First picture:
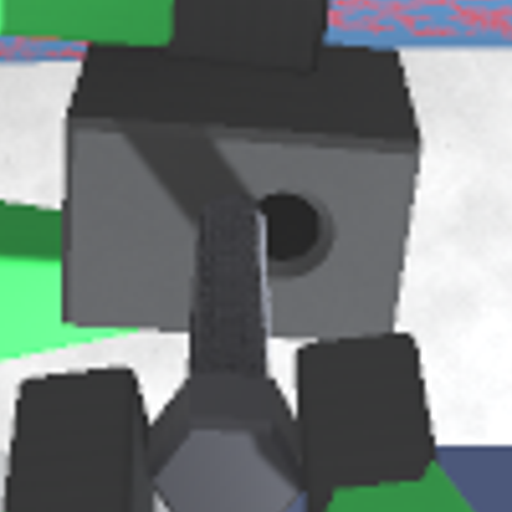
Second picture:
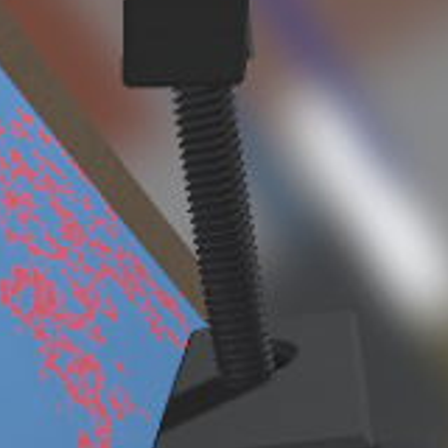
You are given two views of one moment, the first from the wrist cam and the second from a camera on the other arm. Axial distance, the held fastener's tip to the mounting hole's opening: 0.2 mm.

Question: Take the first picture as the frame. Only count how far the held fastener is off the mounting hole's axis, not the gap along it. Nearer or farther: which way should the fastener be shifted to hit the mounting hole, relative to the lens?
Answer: Farther
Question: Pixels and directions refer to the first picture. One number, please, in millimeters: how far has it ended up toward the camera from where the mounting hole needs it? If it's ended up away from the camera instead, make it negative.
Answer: +1.1 mm
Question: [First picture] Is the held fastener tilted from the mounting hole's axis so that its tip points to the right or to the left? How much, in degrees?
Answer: 0.0 degrees
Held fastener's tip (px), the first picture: x=231, y=223
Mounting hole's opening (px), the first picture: x=283, y=233
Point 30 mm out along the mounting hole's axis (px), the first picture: x=293, y=434
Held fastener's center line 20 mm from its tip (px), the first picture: x=228, y=346
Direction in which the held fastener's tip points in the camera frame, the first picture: [-0.15, -0.55, 0.82]
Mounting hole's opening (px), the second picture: x=257, y=356
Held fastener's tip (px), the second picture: x=247, y=375
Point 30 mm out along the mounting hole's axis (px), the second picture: x=215, y=74
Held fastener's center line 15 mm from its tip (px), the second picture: x=223, y=234
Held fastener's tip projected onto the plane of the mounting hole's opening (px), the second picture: x=247, y=376
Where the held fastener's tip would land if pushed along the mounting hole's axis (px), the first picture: x=231, y=222
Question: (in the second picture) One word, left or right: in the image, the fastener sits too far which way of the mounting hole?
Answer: left
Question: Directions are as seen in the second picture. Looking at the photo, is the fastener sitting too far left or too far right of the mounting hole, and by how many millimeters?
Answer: Too far left, 1.3 mm
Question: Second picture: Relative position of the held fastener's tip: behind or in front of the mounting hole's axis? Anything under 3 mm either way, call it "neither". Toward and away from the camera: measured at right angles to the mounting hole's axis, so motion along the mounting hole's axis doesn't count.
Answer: In front
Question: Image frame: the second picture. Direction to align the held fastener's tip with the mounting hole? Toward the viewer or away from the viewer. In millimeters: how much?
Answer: 4.4 mm away
